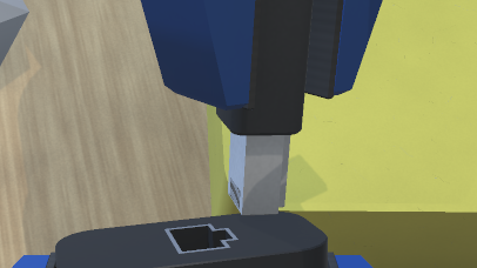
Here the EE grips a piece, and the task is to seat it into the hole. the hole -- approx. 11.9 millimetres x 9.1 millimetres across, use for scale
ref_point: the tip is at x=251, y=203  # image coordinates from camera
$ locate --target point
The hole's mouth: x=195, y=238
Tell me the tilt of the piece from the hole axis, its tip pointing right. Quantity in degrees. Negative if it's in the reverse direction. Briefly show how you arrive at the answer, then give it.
Tip at x=251, y=203
30 mm back along its center line: x=262, y=35
If it were straight, that would be at x=247, y=34
The difference has a component of 14.1 px right
At about 5.94 px/mm, that's 14.1 / 5.94 = 2.4 mm
Its tail end leans asin(2.4 / 30) = 5° that way, so its tip points left
Answer: -5

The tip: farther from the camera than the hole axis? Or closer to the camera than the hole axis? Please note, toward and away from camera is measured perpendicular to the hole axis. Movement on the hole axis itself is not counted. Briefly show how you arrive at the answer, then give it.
Tip at x=251, y=203, hole at x=195, y=238
Gap along the axis ≈ 0.9 mm
Pushed straight in, it lands at x=252, y=208
Its miss has a component of 27.2 px farther from the camera
Scale that way ≈ 1.69 px/mm
Offset = 27.2 / 1.69 = 16.1 mm
Answer: Farther

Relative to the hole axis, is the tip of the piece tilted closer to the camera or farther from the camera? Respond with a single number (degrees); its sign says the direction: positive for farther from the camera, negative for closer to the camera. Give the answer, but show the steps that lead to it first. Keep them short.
If it were straight, the piece would be seen about 74° from end-on
It's seen about 69° from end-on
Its tail end leans 74 - 69 = 5° closer to the camera, so its tip points farther from the camera
Answer: 5

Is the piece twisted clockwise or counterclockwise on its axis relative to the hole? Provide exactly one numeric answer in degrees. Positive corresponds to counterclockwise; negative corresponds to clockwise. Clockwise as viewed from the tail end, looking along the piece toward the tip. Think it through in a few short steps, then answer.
Across its tip, its midline runs from x=228, y=204 to x=274, y=203
Matched to the hole, that would run from x=228, y=205 to x=274, y=202
So it's rolled about 2° clockwise
Answer: -2
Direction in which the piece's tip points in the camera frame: [-0.02, 0.92, 0.40]
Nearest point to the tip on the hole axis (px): x=195, y=233
